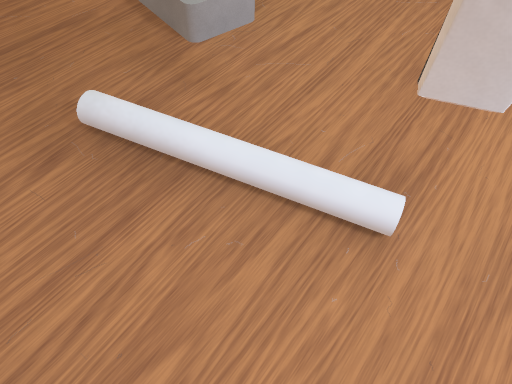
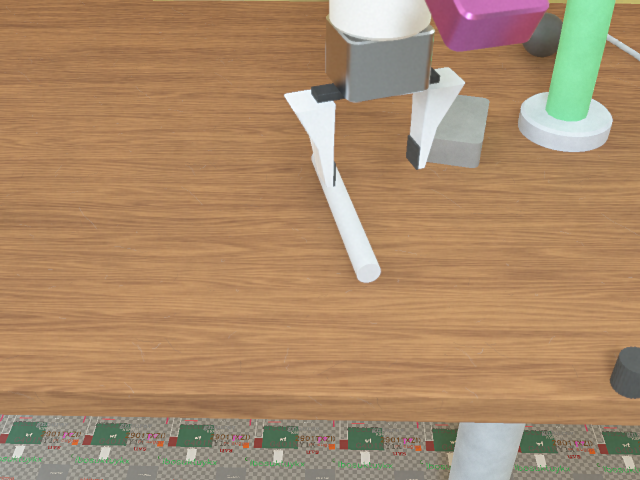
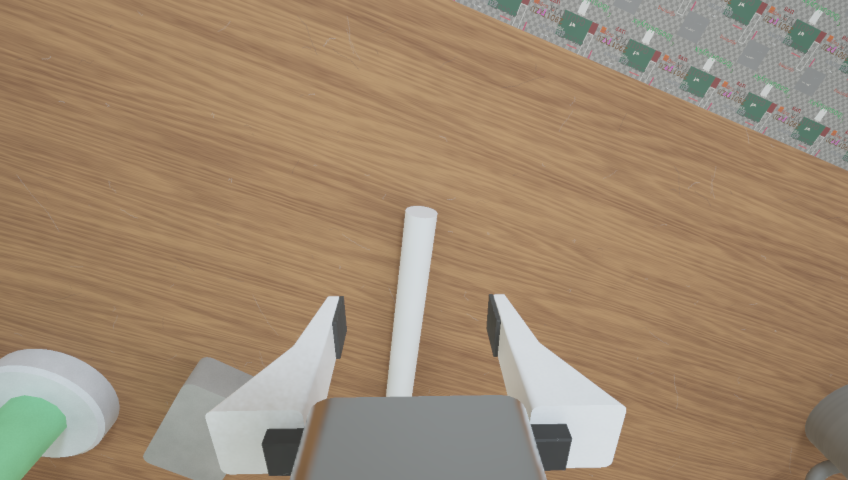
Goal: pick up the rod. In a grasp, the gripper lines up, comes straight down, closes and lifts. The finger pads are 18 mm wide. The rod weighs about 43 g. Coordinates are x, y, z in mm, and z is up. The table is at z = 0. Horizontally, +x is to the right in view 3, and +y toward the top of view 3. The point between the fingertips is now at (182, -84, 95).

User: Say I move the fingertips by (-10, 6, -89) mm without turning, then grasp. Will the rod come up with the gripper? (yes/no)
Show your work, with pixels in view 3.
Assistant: Open fingertips: (348, 220) and (448, 219)
Their height above the table: 6 mm
Way in: clear.
The fingers overlap it by 13 mm from their tips.
Width at the pads: 19 mm
Once gripped, the pads press on it head-on.
Weight: about 43 g
Center of mass: (407, 326), 78 mm horizontally from the middle of where it's gripped
The pads can hold that.
Answer: yes
